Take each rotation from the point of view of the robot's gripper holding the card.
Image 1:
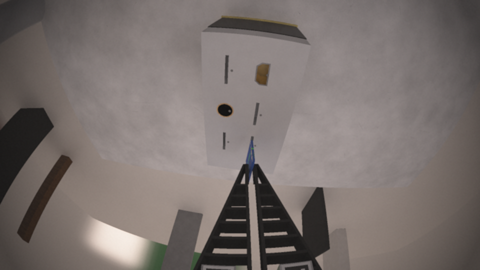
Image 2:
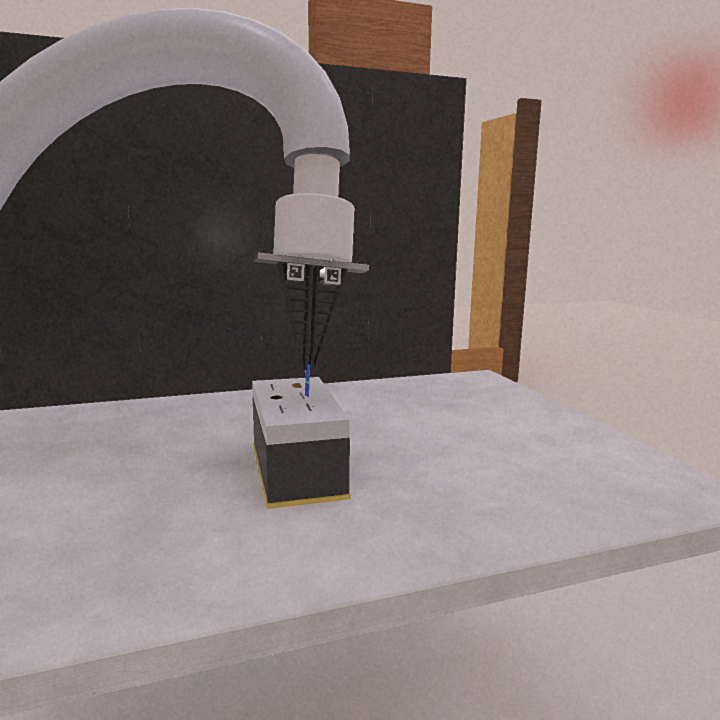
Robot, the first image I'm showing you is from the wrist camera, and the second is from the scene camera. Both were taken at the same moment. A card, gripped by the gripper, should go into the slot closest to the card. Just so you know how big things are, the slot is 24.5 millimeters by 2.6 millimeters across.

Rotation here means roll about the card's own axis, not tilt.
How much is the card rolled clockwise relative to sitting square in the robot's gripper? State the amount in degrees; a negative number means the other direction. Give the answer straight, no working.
10
